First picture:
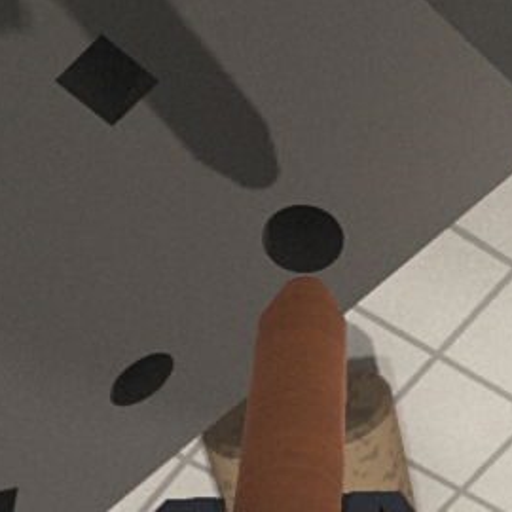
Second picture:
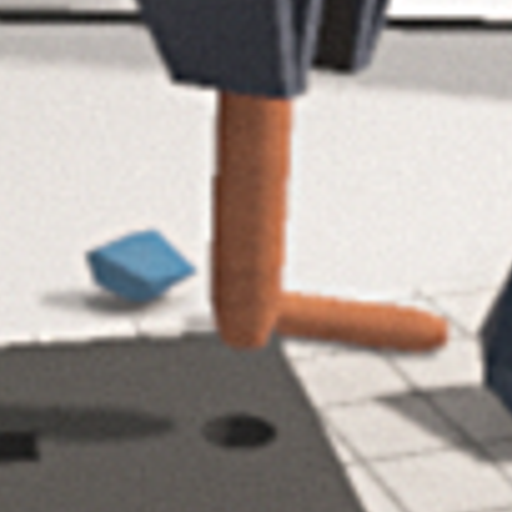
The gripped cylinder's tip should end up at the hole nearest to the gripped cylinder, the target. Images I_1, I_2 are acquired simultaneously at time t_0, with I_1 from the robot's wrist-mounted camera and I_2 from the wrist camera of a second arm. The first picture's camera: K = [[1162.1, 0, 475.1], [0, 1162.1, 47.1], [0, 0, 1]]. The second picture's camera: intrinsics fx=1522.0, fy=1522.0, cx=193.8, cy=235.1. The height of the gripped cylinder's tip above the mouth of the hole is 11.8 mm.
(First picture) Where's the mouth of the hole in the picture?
x=303, y=239
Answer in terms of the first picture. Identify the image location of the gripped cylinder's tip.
x=305, y=297
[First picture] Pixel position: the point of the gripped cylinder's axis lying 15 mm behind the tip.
x=297, y=393
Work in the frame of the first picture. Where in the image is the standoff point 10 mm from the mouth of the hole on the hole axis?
x=294, y=291
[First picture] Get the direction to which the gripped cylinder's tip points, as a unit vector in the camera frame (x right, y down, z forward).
[-0.08, -0.42, 0.90]
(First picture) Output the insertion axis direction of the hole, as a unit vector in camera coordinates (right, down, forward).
[-0.05, -0.41, 0.91]
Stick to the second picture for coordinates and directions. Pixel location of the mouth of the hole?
x=239, y=431
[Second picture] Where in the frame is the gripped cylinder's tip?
x=243, y=340
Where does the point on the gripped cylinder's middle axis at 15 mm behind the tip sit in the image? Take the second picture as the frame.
x=248, y=223
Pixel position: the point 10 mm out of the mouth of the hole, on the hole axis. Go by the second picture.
x=240, y=358
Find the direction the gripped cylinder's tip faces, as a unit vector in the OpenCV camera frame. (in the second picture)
[-0.03, 0.95, 0.32]
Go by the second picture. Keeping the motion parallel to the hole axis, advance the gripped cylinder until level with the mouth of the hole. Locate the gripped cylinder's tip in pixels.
x=241, y=426
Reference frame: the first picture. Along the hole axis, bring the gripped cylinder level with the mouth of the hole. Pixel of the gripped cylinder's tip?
x=314, y=235
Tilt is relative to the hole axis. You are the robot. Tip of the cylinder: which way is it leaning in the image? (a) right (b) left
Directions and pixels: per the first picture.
b
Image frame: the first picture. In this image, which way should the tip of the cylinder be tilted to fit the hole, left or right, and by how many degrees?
Right, 2 degrees
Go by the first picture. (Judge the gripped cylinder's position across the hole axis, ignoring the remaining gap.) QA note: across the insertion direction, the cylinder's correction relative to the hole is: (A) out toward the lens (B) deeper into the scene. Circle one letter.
B
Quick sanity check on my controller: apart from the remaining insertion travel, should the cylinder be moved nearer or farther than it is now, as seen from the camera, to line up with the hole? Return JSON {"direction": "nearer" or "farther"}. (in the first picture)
{"direction": "farther"}
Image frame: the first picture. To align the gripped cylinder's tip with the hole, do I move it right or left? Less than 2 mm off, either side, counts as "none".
none
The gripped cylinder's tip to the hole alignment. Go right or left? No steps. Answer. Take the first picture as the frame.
Left
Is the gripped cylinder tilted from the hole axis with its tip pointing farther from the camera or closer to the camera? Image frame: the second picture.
Closer
